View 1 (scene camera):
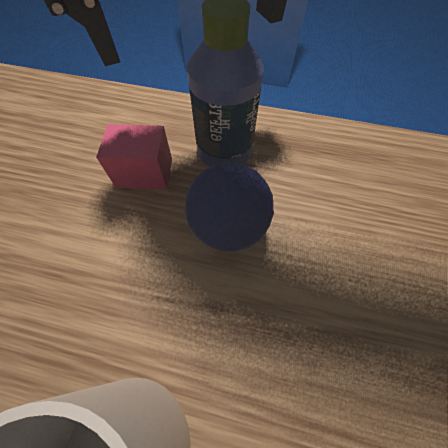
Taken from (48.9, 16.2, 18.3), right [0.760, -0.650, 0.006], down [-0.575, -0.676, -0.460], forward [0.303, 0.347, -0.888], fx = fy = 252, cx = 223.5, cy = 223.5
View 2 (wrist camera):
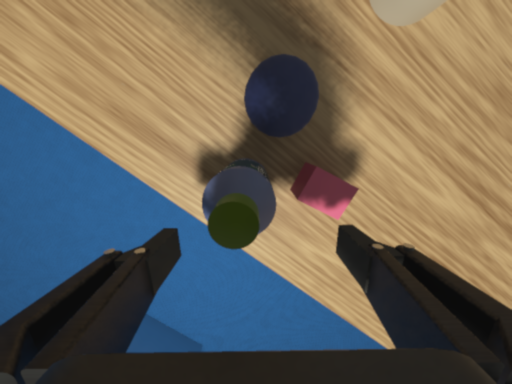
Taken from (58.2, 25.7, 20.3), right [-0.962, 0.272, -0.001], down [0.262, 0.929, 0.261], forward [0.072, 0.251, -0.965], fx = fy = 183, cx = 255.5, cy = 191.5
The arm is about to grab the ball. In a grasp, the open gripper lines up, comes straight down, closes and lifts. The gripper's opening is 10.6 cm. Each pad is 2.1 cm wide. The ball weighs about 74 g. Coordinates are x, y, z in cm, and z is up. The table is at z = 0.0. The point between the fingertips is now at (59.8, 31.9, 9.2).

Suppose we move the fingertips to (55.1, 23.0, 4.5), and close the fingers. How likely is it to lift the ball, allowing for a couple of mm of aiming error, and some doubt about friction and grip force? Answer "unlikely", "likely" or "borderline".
borderline

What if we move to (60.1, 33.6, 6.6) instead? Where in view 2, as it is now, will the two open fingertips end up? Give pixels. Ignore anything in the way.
(196, 243) and (323, 241)

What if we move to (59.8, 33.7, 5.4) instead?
(203, 237) and (322, 235)
